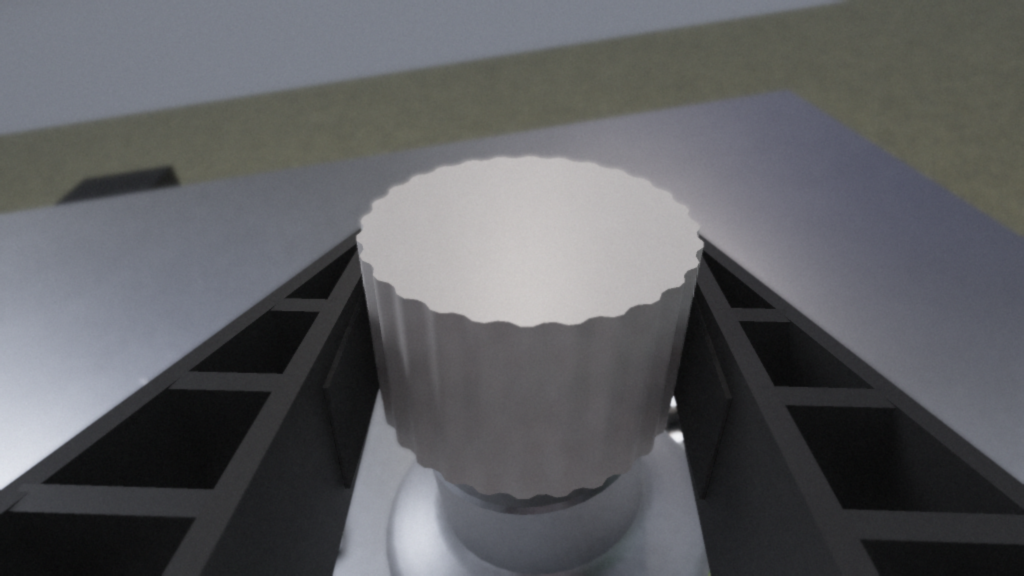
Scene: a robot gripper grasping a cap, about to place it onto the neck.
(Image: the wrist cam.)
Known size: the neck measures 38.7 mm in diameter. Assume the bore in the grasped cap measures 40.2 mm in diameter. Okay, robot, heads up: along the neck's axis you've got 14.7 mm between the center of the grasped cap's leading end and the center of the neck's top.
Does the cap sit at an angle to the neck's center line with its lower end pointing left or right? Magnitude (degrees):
7° left
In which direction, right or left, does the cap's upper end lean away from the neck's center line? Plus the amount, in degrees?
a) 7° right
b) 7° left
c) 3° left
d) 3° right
a
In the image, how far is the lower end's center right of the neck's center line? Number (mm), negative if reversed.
0.0
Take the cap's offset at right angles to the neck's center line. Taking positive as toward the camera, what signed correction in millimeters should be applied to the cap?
-5.4 mm
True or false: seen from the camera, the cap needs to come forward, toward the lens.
False
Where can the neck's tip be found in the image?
[531, 419]
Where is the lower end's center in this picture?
[525, 379]
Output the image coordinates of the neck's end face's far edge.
[521, 353]
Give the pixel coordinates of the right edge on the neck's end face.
[633, 403]
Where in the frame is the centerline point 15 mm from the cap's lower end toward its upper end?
[527, 303]
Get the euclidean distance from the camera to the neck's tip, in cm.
11.6 cm
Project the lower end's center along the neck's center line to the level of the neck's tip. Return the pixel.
[535, 442]
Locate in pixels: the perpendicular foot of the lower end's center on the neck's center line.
[522, 357]
